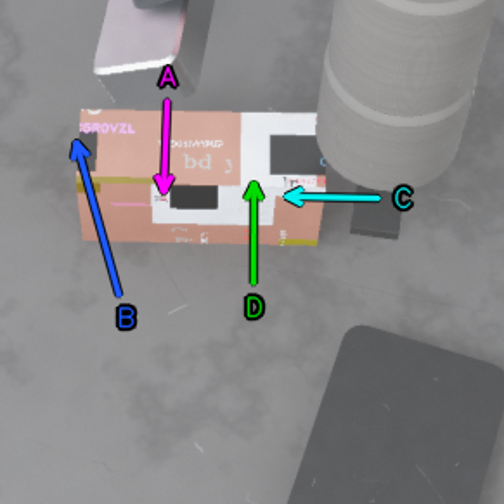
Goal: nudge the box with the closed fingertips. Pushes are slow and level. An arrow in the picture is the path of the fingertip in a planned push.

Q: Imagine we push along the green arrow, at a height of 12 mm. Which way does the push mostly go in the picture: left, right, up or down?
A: up

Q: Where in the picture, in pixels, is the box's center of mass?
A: [200, 178]

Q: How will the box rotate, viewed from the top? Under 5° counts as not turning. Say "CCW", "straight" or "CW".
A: CCW
